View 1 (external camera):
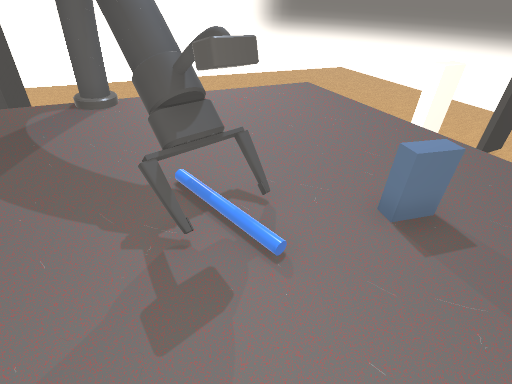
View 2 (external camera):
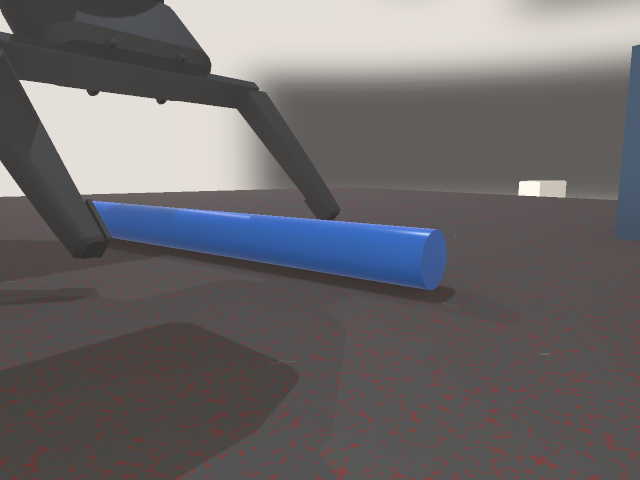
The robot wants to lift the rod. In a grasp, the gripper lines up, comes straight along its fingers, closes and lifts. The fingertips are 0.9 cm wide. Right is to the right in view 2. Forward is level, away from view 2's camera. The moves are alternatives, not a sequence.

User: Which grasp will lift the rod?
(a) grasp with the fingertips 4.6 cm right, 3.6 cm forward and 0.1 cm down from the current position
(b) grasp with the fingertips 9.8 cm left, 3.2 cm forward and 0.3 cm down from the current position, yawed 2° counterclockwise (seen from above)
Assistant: (b)

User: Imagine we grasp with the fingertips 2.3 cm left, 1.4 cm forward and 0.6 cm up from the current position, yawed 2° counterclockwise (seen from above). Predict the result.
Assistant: It slips out of the fingers as they lift.

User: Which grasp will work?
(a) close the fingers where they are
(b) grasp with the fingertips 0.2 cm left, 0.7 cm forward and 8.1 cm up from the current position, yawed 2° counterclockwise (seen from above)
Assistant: (a)
